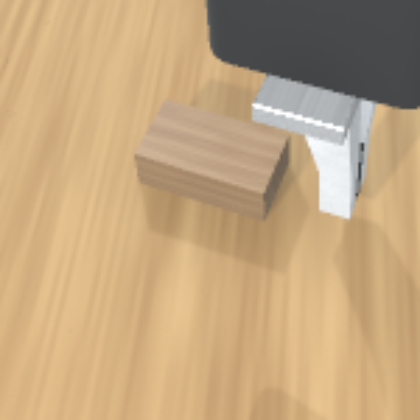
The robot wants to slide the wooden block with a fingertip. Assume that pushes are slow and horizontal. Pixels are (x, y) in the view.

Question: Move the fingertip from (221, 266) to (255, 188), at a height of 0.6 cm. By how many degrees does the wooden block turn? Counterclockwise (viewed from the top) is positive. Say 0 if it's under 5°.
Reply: 31
